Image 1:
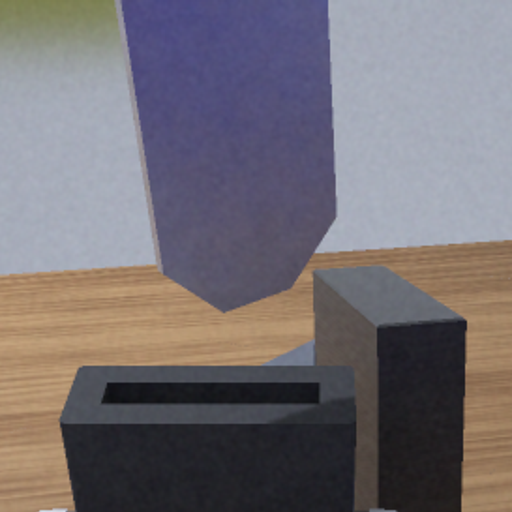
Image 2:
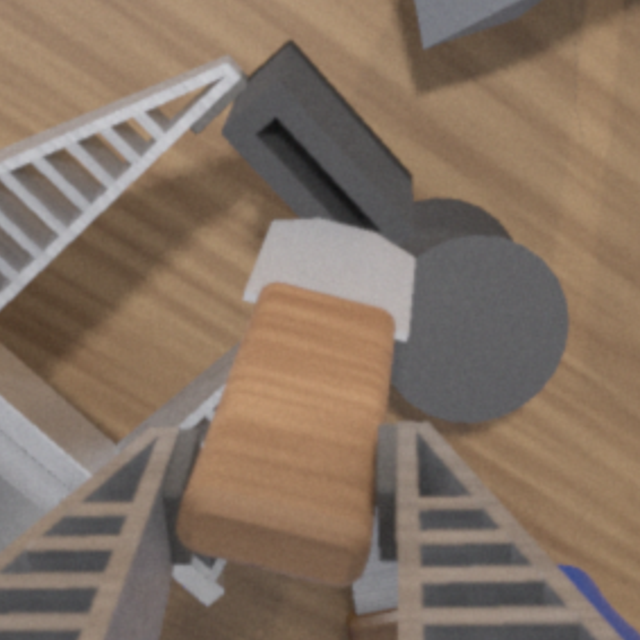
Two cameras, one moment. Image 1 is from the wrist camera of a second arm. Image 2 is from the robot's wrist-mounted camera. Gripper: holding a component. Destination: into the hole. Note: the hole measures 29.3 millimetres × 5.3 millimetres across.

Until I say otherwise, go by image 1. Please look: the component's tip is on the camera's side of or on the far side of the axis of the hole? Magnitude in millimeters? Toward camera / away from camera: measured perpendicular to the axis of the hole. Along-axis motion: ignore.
1.3 mm to the far side

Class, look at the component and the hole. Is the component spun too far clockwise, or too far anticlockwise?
anticlockwise

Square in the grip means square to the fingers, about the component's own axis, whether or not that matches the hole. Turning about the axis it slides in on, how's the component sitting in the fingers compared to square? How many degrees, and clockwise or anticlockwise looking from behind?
16 degrees clockwise

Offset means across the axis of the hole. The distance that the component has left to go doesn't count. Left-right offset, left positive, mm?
-6.5 mm

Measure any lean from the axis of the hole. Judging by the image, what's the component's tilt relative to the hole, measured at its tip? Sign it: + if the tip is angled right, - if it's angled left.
3°
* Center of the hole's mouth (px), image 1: (212, 393)
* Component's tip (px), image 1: (256, 299)
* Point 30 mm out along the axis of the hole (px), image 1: (196, 178)
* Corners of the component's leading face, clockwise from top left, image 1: (220, 311), (287, 286), (291, 288), (223, 313)
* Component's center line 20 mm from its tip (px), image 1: (241, 147)
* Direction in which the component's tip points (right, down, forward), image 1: [0.05, 0.80, 0.59]
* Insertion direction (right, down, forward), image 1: [0.00, 0.81, 0.59]
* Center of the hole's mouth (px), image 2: (319, 183)
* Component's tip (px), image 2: (346, 227)
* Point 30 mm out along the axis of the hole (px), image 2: (308, 245)
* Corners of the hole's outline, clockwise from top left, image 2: (255, 134), (275, 116), (381, 230), (360, 247)
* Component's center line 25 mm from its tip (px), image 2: (334, 281)
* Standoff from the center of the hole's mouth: 13.1 mm
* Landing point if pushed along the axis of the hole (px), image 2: (349, 201)
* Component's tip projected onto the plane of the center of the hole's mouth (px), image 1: (259, 385)

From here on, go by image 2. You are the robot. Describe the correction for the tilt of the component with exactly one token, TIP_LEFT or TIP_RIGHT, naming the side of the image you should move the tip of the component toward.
TIP_LEFT
